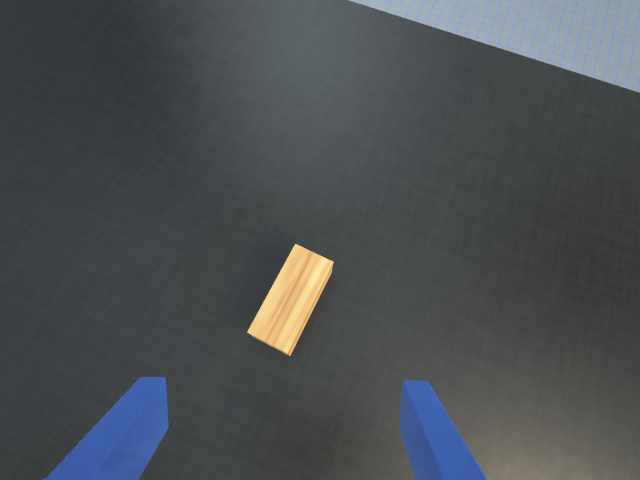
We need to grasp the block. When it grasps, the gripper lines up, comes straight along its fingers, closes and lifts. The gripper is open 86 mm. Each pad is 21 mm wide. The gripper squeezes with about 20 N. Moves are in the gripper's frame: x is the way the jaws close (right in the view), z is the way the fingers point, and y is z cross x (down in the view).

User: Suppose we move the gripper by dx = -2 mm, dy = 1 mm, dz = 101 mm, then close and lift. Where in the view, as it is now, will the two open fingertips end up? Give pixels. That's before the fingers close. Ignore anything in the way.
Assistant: [225, 309] and [362, 311]

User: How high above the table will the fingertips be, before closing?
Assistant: 38 mm

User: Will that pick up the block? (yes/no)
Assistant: no

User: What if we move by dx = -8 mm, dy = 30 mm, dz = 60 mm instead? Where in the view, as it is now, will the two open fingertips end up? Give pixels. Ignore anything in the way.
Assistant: [198, 387] and [359, 389]

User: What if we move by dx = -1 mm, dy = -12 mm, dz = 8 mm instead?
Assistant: [170, 362] and [394, 366]
